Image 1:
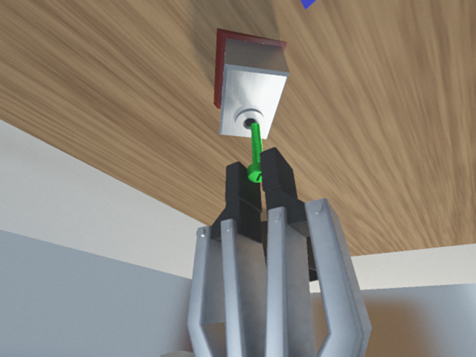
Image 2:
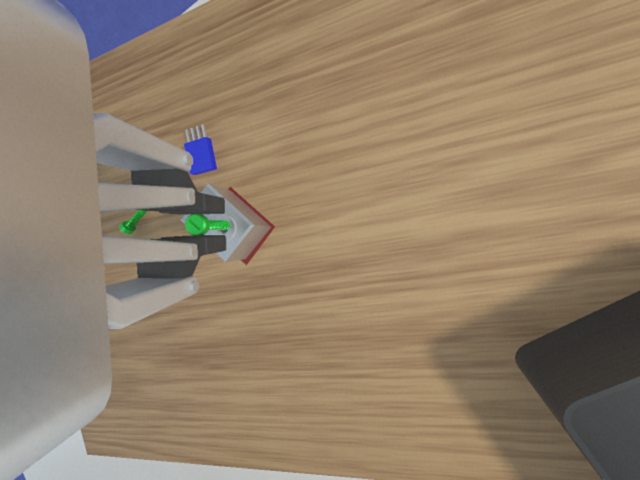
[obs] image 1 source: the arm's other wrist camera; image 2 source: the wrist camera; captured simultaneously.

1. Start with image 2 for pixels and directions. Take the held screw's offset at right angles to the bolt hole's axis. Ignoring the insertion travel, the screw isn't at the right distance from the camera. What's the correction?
Move it farther from the camera.
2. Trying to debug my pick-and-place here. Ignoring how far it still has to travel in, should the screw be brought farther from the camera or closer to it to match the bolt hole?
Farther
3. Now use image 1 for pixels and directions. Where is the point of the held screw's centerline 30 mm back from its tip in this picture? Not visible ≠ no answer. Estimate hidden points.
[258, 167]
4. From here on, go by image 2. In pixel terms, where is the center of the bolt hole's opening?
[222, 227]
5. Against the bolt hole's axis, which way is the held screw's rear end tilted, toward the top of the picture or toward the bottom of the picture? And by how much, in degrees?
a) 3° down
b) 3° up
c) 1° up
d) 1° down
a
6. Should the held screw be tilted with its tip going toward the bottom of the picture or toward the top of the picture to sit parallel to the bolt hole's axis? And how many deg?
Down, 3°
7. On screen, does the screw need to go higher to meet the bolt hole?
No
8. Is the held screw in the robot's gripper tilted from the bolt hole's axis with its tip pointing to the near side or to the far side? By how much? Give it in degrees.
Far side, 4°
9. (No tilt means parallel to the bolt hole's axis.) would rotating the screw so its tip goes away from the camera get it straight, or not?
no
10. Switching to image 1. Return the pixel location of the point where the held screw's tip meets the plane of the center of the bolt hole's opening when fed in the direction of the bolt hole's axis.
[255, 125]
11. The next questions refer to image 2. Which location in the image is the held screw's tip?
[226, 224]
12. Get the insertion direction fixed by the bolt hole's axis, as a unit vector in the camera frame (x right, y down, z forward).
[0.19, -0.02, 0.98]
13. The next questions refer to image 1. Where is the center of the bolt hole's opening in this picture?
[250, 123]
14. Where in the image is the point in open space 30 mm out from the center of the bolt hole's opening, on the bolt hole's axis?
[252, 161]
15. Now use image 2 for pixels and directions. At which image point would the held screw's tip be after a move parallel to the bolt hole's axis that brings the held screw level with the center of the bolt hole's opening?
[226, 224]
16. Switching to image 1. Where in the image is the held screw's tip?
[255, 126]
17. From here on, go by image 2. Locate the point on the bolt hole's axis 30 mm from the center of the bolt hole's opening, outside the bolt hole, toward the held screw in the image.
[193, 225]
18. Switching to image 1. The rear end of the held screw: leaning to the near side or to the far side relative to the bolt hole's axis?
Far side
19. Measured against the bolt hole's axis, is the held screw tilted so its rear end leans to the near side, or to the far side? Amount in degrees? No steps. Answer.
Far side, 5°
